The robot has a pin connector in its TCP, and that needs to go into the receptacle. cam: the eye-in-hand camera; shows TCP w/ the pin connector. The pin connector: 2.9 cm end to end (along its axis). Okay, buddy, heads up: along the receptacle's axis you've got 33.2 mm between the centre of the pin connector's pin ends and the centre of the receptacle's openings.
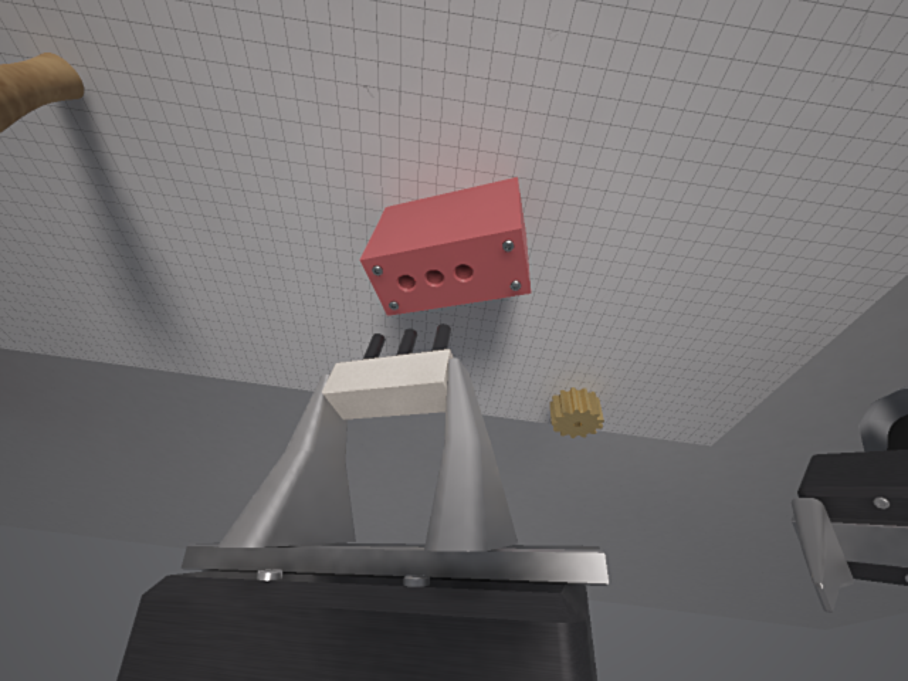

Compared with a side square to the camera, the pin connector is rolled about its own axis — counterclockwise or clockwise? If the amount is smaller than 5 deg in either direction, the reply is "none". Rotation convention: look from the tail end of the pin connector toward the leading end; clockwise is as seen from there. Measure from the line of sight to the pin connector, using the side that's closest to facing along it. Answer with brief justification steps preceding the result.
Across its leading end, its midline runs from [373, 339] to [450, 328]
Square to the camera, that would run from [369, 320] to [450, 346]
So it's rolled about 34° counterclockwise
Answer: counterclockwise
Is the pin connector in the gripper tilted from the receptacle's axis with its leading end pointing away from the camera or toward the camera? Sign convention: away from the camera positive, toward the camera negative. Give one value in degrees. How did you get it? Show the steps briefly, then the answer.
If it were straight, the pin connector would be seen about 44° from end-on
It's seen about 44° from end-on
Its tail end leans 44 - 44 = 0°
Answer: 0
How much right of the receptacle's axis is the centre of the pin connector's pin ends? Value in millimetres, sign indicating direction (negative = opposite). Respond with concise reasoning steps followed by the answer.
Leading end at [410, 333], receptacle at [434, 278]
Gap along the axis ≈ 33.2 mm
Pushed straight in, it lands at [425, 277]
Its miss has a component of 9.4 px left
Scale that way ≈ 2.52 px/mm
Offset = 9.4 / 2.52 = 3.7 mm
Answer: -3.7
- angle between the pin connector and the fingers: 22 deg
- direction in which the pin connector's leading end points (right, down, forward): [0.12, -0.69, 0.71]
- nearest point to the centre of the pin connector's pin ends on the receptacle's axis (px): [421, 334]
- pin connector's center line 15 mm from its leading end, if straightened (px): [402, 366]
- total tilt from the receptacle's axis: 2 deg
